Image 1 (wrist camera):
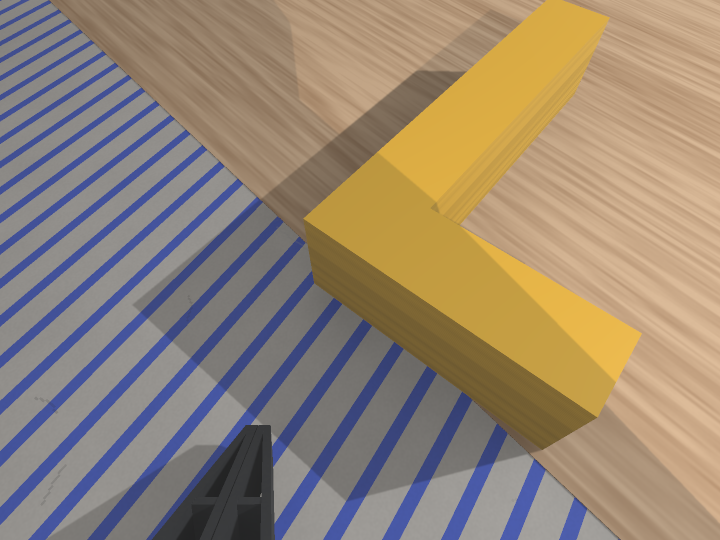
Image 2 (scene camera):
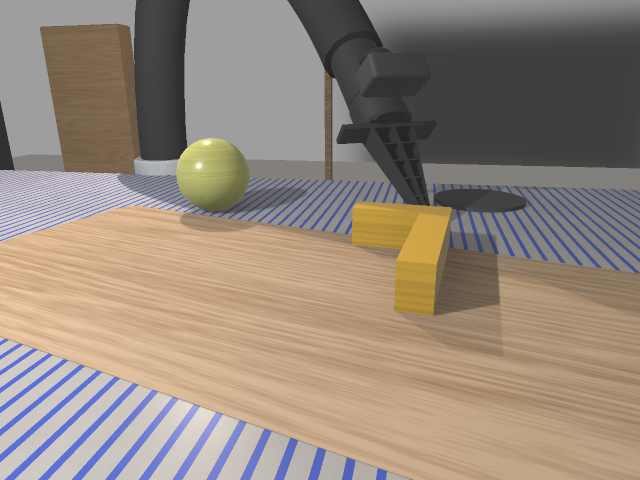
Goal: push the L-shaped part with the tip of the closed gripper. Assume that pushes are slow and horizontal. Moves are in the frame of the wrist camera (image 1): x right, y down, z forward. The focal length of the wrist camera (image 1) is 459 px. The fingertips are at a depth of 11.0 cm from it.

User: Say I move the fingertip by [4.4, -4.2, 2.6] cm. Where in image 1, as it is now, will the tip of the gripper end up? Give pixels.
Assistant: [428, 269]

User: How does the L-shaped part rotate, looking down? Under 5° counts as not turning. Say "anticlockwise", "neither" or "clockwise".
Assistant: neither

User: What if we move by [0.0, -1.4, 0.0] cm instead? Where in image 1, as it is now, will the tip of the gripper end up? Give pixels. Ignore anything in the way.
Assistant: [259, 387]

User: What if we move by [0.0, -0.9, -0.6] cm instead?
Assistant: [254, 411]
